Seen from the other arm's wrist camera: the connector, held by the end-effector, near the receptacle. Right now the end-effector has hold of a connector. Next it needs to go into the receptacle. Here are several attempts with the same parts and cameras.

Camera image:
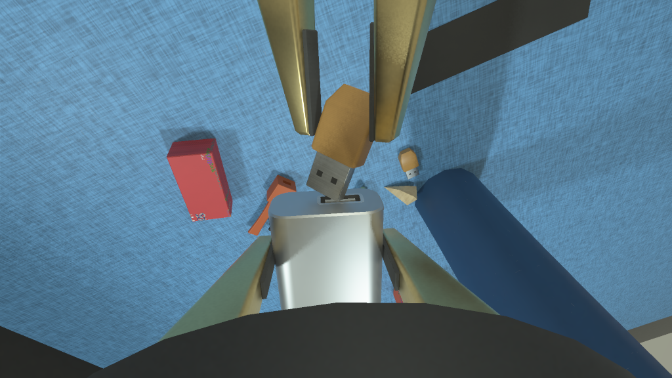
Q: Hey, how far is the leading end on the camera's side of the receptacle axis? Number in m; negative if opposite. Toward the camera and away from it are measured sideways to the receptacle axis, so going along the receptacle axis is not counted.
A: 0.000
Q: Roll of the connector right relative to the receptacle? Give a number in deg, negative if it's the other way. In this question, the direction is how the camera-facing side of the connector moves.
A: -32
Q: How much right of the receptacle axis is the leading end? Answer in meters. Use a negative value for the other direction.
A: -0.005
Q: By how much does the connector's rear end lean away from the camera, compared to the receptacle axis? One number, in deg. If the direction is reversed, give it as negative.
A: 1
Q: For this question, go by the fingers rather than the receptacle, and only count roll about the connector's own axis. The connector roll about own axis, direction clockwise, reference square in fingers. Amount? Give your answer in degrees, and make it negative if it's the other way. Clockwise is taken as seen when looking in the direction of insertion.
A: -2

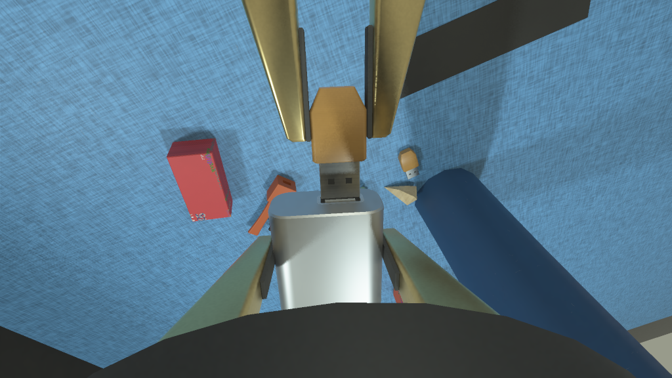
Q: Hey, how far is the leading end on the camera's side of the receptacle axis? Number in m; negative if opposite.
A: 0.000
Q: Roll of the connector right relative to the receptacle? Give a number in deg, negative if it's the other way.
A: 0
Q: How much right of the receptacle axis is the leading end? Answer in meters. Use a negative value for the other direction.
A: 0.000
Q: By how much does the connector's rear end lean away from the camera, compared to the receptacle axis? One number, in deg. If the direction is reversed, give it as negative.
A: 0
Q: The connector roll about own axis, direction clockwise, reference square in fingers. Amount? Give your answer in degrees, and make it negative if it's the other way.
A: 0

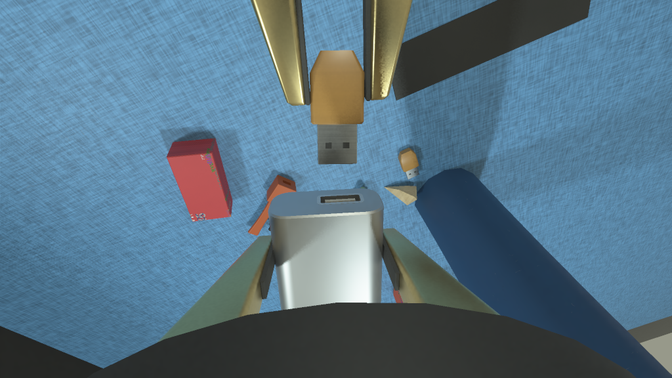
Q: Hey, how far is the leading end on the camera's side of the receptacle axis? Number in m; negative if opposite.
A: -0.004
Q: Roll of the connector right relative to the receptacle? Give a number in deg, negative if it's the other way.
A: -1
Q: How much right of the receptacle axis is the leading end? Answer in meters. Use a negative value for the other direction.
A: -0.001
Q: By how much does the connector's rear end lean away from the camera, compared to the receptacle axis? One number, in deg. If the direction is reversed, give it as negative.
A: 9
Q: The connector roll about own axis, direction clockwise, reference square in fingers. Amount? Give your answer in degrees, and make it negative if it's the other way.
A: 0

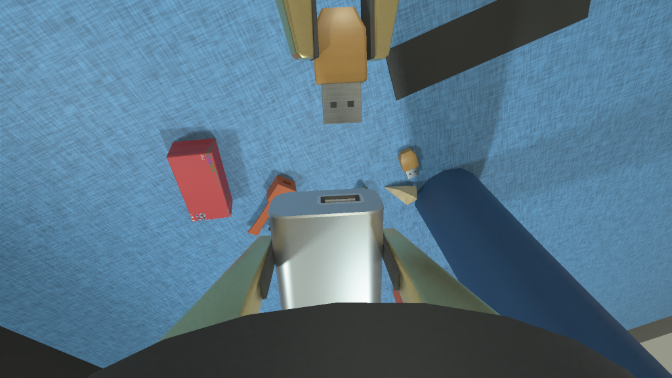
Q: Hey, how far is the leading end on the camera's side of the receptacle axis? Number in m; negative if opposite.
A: -0.010
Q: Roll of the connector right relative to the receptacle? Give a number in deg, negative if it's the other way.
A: 0
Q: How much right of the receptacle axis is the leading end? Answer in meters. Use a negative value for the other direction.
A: 0.001
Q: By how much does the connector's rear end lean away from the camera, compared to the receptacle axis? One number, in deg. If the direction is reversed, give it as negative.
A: 8
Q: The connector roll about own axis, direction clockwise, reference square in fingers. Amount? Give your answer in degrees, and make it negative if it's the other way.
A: 20

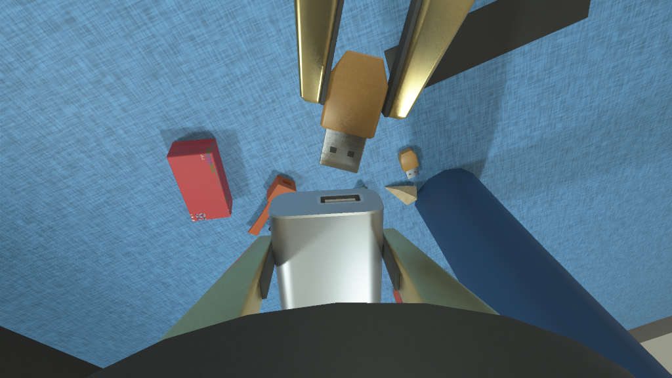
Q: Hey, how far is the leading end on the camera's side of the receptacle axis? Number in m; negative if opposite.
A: -0.002
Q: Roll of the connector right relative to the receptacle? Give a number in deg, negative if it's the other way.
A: -10
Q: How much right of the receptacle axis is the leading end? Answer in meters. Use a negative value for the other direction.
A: 0.000
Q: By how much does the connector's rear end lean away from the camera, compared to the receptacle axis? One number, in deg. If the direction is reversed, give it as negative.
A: -7
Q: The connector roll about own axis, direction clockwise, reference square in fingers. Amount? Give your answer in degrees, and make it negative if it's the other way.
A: 10

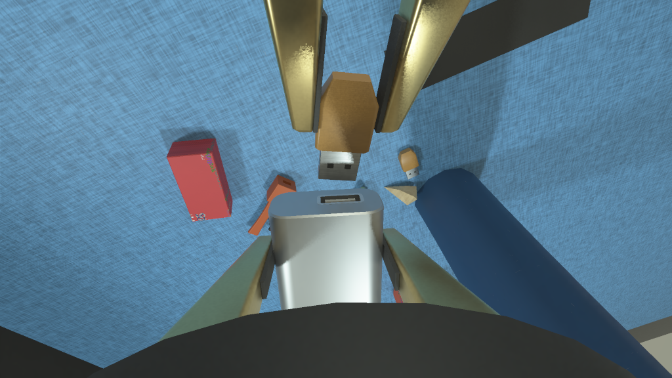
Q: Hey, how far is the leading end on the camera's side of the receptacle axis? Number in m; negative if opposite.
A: -0.004
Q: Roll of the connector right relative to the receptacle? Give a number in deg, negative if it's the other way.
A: 0
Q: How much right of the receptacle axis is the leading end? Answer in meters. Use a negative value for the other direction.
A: -0.001
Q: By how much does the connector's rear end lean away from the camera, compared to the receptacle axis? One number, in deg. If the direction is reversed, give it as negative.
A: -19
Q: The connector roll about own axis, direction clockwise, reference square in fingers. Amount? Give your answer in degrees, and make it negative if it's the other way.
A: 7

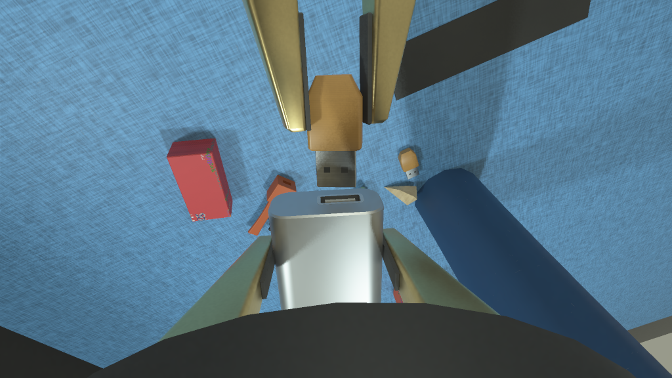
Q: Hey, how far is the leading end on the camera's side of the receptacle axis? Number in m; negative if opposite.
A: -0.001
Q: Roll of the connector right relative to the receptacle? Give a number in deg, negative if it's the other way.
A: -10
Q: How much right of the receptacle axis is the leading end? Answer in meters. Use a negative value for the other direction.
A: -0.001
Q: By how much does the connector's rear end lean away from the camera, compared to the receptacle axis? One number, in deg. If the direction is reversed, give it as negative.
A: 0
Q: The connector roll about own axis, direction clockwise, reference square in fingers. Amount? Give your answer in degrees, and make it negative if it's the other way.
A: 25
